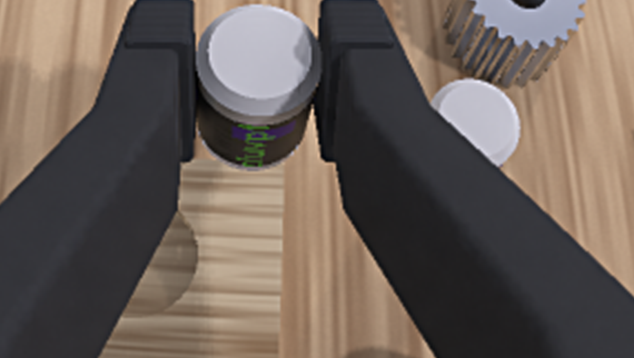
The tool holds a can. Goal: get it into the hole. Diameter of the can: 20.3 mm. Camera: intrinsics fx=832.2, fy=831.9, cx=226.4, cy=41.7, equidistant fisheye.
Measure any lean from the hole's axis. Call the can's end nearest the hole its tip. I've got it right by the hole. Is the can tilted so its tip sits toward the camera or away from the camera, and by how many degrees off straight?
Tip toward the camera, 2°
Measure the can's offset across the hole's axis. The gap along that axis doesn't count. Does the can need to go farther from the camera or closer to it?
Closer to the camera, by 14.9 mm.
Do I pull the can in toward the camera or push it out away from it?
Pull it in toward the camera, 14.9 mm.
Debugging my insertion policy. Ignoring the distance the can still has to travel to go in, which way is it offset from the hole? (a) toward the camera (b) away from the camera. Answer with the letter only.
b
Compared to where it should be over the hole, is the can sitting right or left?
right
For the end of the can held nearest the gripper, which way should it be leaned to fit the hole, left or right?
left
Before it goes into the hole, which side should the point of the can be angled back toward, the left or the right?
It should be angled back toward the right.
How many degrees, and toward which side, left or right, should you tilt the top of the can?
2 degrees, left
